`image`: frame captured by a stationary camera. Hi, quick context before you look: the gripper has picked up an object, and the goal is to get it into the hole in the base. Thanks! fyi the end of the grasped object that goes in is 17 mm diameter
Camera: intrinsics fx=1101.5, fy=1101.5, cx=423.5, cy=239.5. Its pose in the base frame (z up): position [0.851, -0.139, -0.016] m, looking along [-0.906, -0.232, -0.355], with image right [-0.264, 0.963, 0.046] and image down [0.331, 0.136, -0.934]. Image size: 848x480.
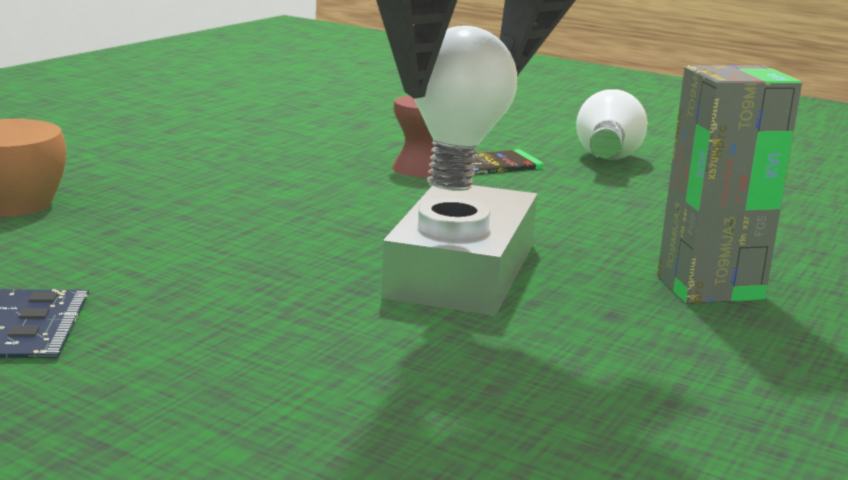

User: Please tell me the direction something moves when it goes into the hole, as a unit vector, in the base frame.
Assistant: [0.00, 0.00, -1.00]
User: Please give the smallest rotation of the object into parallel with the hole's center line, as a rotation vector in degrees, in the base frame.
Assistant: [3, 6, 0]
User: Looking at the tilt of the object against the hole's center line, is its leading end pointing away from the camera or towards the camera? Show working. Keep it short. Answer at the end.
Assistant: If it were straight, the object would be seen about 72° from end-on
It's seen about 77° from end-on
Its upper end leans 77 - 72 = 5° away from the camera, so its leading end points towards the camera
Answer: towards
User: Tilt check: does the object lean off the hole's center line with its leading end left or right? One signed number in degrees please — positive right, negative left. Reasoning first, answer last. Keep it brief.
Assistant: Leading end at (449, 185)
50 mm back along its center line: (468, 49)
If it were straight, that would be at (457, 50)
The difference has a component of 11.0 px right
At about 2.83 px/mm, that's 11.0 / 2.83 = 3.9 mm
Its upper end leans asin(3.9 / 50) = 4° that way, so its leading end points left
Answer: -4
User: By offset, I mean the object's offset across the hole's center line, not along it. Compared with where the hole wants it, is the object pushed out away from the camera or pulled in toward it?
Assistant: Pulled in
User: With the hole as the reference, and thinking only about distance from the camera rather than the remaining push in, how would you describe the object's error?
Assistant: Closer to the camera than the target
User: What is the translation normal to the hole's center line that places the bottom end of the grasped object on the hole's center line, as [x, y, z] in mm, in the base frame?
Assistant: [-12.7, -0.5, 0.0]
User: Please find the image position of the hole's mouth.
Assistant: (454, 209)
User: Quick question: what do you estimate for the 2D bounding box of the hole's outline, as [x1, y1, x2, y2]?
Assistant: [431, 201, 477, 217]
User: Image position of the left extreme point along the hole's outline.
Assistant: (431, 208)
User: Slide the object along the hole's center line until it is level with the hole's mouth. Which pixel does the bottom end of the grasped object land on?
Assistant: (447, 220)
